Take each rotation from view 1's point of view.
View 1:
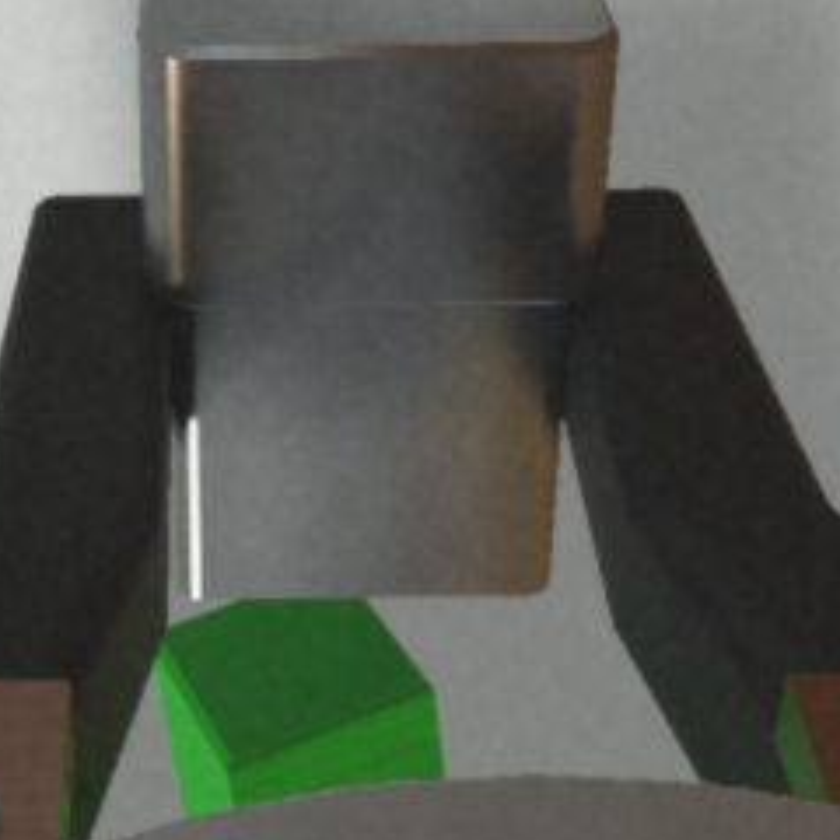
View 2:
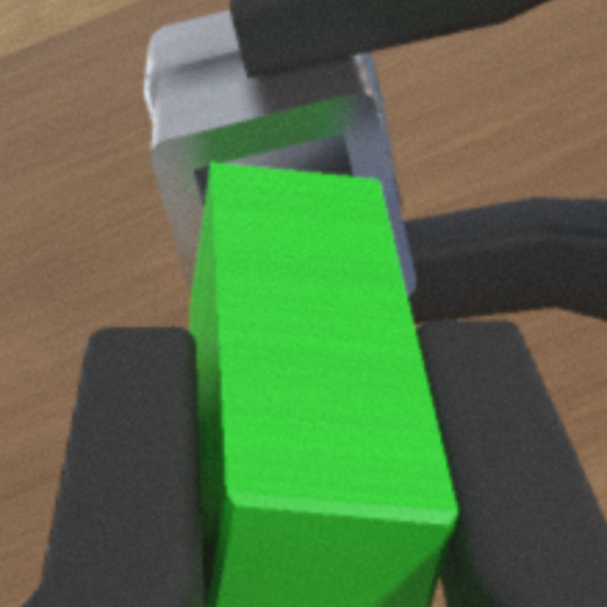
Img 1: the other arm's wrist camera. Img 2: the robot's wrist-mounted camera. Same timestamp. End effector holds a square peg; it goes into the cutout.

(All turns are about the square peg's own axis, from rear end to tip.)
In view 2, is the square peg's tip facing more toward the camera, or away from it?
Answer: away
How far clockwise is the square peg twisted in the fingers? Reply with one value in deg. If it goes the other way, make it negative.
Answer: -8
